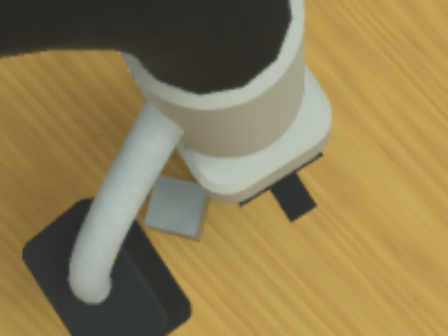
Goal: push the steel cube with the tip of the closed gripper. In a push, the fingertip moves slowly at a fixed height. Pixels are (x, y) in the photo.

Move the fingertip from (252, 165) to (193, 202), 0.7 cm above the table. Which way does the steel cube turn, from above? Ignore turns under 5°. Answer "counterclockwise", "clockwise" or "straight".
straight
